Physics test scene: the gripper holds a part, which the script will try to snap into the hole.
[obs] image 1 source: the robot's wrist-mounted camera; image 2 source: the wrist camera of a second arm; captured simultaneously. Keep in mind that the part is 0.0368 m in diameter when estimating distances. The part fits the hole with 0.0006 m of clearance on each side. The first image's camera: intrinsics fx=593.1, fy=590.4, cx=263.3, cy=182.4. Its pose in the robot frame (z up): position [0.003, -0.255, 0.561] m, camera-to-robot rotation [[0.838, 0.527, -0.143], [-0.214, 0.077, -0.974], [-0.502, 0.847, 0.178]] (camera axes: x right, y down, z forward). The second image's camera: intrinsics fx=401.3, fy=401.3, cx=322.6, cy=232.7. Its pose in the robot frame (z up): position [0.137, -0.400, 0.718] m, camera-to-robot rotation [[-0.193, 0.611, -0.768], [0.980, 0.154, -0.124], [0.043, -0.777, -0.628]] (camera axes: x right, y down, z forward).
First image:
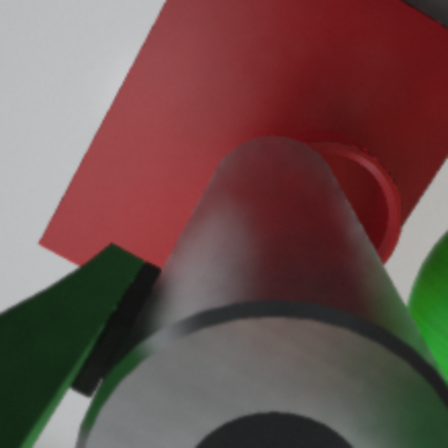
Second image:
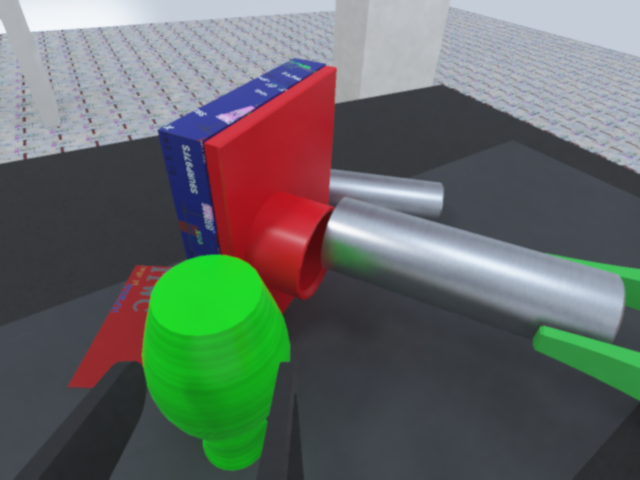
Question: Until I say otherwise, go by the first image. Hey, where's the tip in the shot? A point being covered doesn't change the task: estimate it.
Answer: [272, 200]
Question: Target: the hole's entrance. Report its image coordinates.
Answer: [323, 219]
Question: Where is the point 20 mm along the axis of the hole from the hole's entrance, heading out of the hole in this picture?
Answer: [330, 239]
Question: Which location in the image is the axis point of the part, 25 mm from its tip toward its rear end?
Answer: [273, 223]
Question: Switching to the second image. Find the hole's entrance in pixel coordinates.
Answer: [320, 253]
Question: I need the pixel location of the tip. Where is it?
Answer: [336, 232]
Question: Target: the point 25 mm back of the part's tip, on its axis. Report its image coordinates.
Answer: [385, 248]
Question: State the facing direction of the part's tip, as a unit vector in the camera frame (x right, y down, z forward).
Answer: [-0.91, -0.29, 0.30]
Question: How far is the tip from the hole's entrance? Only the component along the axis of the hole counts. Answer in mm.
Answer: 2 mm
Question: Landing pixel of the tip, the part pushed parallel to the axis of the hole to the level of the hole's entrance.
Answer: [333, 231]
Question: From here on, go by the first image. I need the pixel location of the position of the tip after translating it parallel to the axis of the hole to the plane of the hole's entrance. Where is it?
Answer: [272, 198]
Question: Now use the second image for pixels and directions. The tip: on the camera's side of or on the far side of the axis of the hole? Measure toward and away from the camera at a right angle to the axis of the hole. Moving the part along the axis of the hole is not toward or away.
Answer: Far side
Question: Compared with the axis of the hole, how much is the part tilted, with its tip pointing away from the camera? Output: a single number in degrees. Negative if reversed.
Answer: 0
